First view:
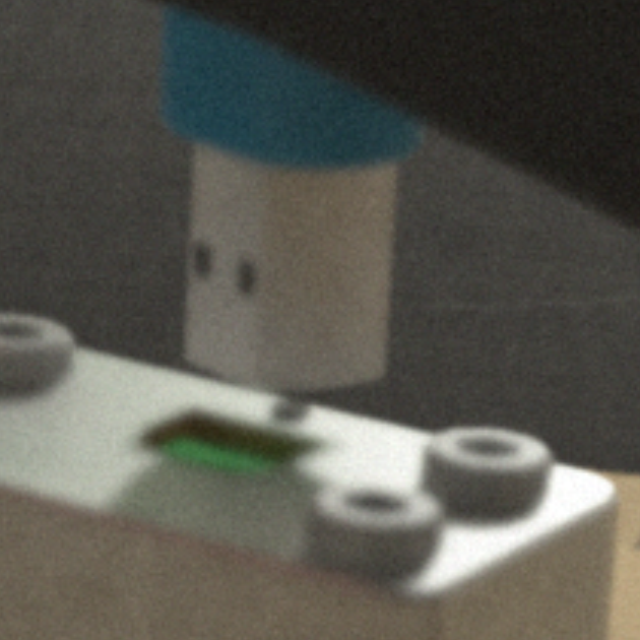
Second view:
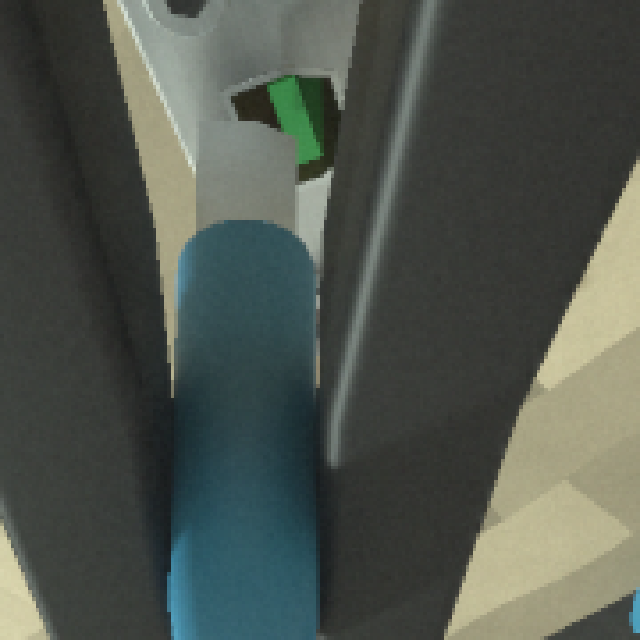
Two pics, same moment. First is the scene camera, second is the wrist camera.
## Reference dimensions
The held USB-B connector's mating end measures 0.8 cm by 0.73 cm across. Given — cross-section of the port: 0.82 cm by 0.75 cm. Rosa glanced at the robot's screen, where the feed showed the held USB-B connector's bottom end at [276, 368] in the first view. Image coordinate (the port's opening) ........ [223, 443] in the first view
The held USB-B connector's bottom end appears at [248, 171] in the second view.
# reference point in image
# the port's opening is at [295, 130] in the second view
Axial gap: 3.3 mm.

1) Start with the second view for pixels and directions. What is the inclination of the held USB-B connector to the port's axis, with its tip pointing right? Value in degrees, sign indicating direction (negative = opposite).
-1
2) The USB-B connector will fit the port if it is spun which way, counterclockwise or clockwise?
counterclockwise
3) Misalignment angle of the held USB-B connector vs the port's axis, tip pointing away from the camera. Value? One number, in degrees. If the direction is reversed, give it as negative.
0
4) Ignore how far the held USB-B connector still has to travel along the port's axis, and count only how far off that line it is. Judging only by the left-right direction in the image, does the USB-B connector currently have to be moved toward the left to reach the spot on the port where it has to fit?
No
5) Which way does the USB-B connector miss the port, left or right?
left
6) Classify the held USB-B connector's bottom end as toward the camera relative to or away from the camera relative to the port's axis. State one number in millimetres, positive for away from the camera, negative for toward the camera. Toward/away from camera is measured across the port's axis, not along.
1
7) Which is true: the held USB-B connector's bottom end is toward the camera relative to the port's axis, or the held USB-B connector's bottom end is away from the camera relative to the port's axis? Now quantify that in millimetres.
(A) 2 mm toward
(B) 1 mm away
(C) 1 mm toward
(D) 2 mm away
B
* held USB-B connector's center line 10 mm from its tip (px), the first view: [286, 177]
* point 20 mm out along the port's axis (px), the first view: [246, 55]
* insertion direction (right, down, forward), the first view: [-0.03, 0.98, 0.21]
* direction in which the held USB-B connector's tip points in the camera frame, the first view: [-0.02, 0.98, 0.22]
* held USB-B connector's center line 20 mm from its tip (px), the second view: [246, 389]
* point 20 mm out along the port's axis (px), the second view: [293, 345]
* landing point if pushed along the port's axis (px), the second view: [248, 137]
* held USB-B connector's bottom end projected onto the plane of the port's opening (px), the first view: [272, 430]
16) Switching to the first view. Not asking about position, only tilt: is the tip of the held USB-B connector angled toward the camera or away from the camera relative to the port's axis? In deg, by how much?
0 degrees
